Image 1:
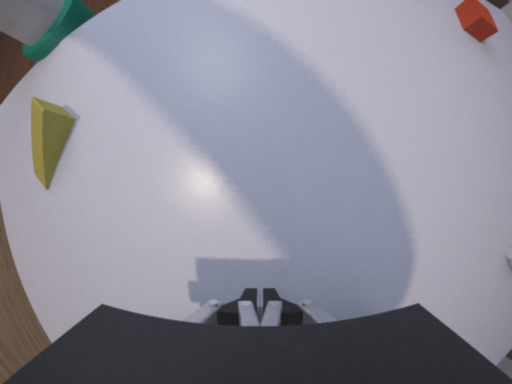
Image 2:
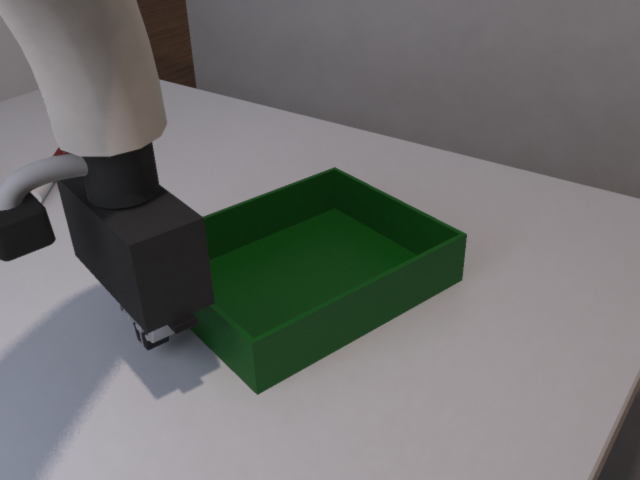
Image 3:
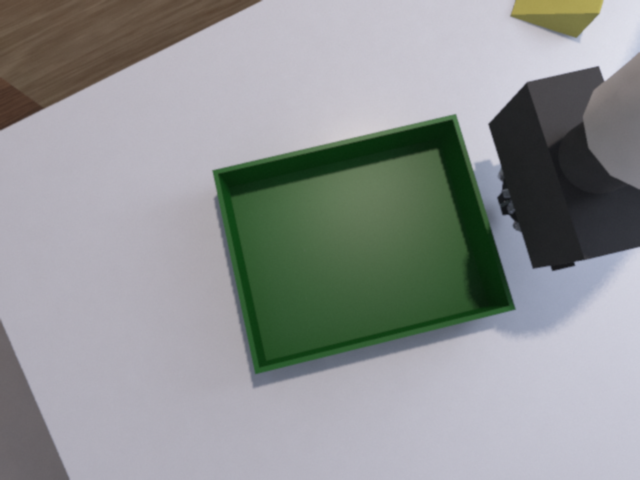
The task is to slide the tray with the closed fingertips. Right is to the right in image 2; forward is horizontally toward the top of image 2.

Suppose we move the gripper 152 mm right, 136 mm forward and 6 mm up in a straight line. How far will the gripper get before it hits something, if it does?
About 22 mm
